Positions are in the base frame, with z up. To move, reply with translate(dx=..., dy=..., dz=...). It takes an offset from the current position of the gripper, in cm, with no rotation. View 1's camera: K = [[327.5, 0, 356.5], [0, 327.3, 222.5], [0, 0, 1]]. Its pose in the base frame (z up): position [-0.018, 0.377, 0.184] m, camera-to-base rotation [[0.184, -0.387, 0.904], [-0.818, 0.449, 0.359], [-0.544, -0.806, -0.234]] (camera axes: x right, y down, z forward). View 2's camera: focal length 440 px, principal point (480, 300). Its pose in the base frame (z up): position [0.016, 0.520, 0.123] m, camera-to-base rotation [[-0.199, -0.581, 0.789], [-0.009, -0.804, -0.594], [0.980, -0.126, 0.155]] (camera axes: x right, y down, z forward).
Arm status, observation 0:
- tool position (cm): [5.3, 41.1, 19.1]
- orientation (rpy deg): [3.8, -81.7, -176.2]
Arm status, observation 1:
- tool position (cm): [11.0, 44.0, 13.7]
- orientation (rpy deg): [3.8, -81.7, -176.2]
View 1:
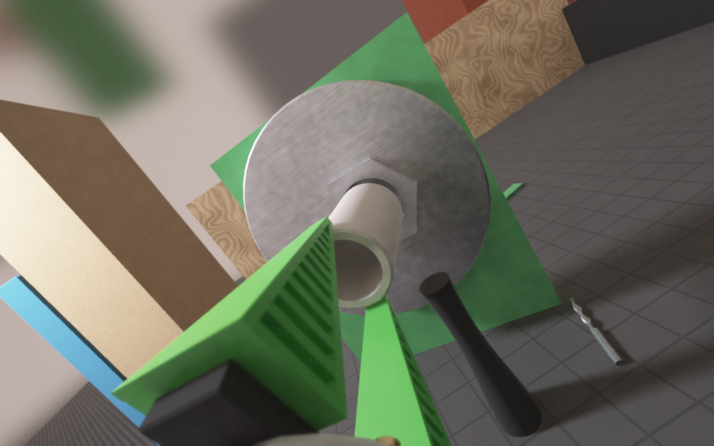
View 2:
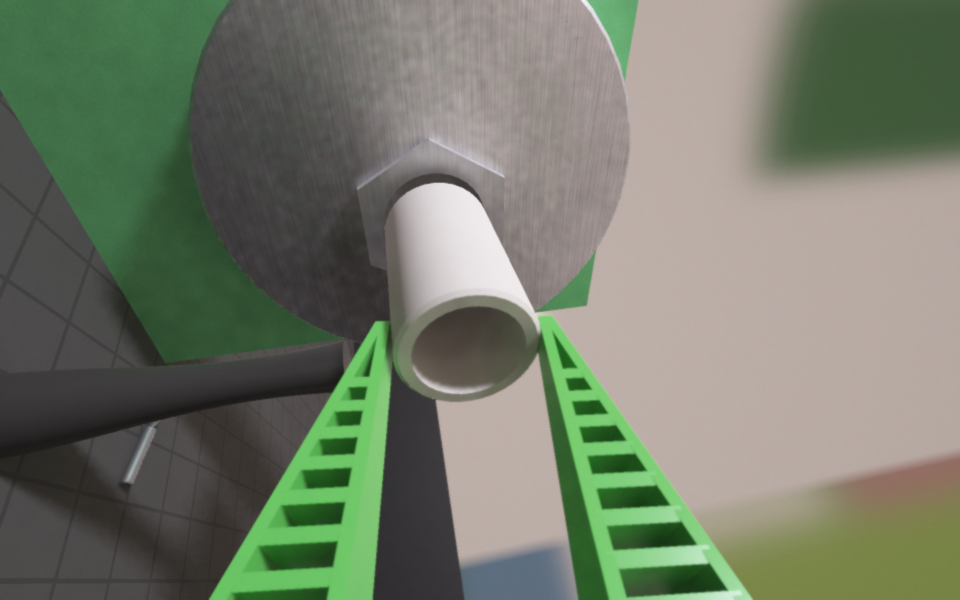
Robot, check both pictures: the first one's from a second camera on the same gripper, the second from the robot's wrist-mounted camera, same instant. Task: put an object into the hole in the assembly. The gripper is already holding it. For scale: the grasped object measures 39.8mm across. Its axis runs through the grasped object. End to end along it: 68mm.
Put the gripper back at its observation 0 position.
translate(dx=-5.7, dy=-2.9, dz=5.4)
